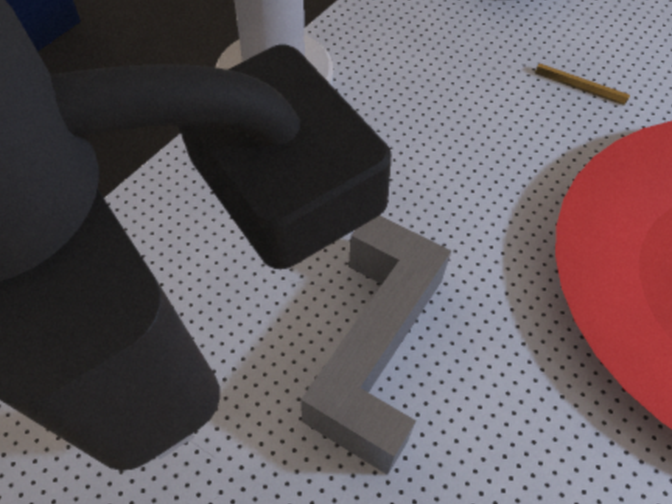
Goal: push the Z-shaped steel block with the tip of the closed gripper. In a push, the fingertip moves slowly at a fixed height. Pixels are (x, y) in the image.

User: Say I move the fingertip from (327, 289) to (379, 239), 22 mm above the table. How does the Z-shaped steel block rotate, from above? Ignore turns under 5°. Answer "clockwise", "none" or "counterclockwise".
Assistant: clockwise
